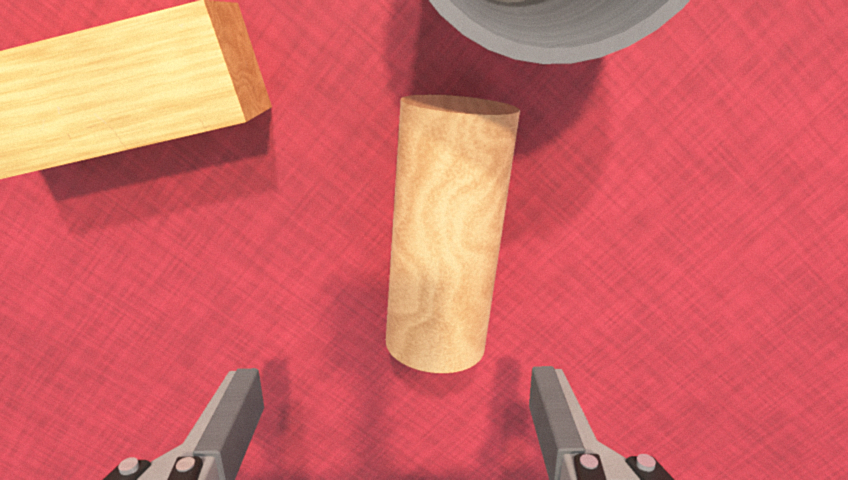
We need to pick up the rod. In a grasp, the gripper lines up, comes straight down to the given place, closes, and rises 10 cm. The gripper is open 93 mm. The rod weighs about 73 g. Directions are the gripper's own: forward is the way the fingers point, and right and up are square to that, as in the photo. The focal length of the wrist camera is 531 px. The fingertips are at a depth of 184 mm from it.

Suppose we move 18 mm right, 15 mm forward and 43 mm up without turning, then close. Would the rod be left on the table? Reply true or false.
true

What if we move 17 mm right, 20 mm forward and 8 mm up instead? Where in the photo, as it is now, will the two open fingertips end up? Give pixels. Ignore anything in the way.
(320, 336) and (566, 334)

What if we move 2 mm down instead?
(261, 394) and (528, 392)

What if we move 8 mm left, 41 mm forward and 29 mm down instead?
(278, 383) and (489, 381)

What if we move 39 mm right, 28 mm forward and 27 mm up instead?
(378, 280) and (624, 278)

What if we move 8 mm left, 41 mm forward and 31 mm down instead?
(278, 386) and (489, 385)
